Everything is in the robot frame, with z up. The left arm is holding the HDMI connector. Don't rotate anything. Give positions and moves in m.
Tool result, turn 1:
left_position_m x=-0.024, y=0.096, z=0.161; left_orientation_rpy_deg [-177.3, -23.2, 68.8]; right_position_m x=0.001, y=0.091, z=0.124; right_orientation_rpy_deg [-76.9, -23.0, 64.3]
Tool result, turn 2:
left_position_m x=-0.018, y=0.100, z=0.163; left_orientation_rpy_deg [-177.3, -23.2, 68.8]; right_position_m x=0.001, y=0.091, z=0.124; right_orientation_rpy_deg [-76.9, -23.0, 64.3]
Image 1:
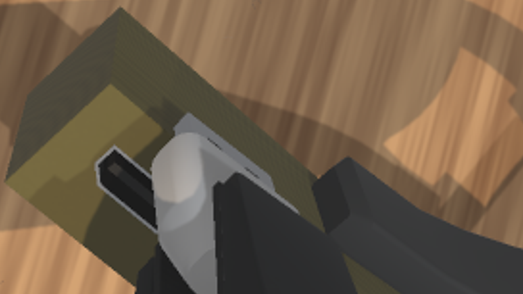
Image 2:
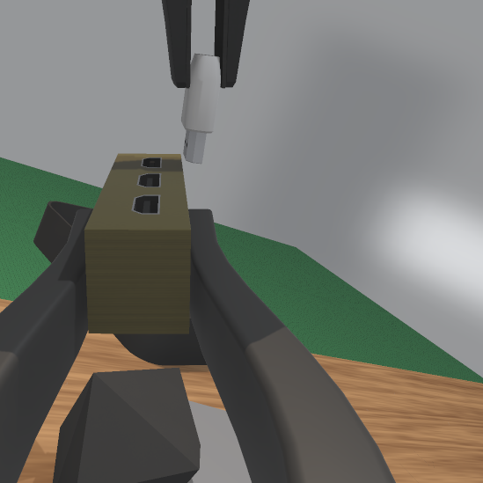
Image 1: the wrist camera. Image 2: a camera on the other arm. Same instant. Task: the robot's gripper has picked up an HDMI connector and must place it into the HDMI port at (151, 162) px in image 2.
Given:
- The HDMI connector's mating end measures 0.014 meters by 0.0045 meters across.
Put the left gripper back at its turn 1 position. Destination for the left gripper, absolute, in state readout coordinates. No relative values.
x=-0.024, y=0.096, z=0.161

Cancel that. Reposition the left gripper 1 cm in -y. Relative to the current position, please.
x=0.000, y=-0.010, z=0.000
